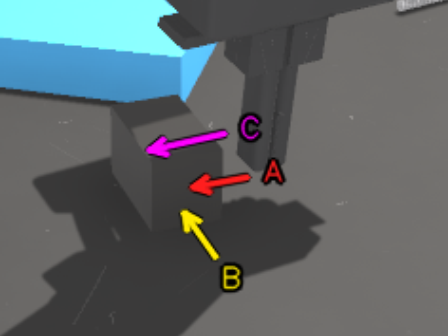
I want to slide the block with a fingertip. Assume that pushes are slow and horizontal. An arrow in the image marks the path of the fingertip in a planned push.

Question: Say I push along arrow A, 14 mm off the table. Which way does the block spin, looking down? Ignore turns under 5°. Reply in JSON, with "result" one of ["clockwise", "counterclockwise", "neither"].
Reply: {"result": "clockwise"}
